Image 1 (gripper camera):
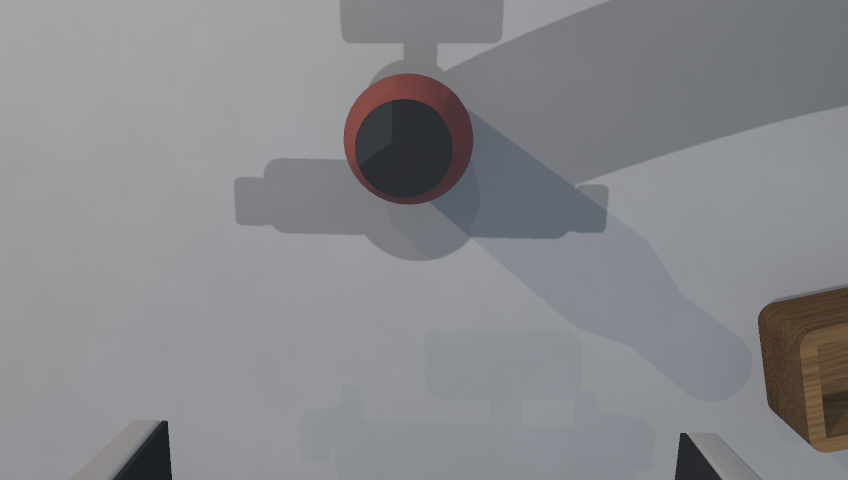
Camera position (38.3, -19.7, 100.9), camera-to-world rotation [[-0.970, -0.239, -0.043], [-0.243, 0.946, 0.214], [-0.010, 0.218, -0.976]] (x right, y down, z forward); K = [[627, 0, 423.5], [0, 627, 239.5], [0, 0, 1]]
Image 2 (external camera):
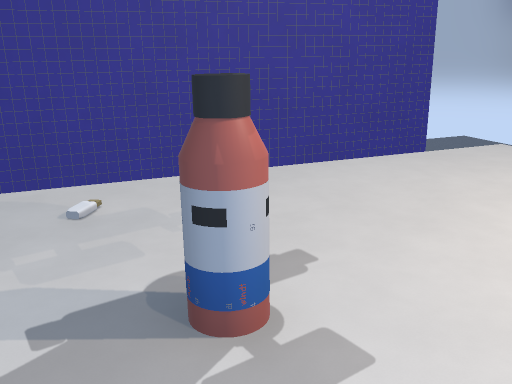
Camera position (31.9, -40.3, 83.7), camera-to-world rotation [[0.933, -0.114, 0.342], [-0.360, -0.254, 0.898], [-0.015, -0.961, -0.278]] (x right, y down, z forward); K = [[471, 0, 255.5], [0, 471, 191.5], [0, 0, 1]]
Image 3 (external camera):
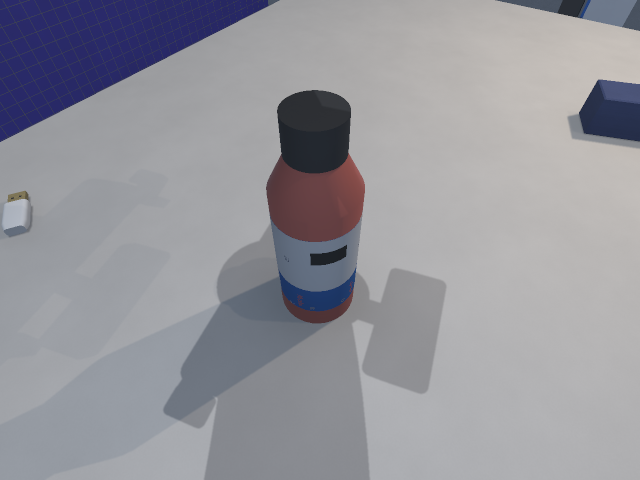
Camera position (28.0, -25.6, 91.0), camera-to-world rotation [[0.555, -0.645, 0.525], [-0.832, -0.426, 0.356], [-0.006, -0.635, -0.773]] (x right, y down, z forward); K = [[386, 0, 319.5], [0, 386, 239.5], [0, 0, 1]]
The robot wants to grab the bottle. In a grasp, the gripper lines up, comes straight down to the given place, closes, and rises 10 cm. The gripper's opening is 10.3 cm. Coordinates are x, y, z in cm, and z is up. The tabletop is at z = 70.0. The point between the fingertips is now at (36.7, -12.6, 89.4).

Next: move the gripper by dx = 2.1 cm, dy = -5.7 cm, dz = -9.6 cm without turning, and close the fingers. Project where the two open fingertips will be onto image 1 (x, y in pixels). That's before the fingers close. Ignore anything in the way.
(251, 133) and (561, 140)

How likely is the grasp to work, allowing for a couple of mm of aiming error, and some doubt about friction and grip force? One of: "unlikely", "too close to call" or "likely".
likely
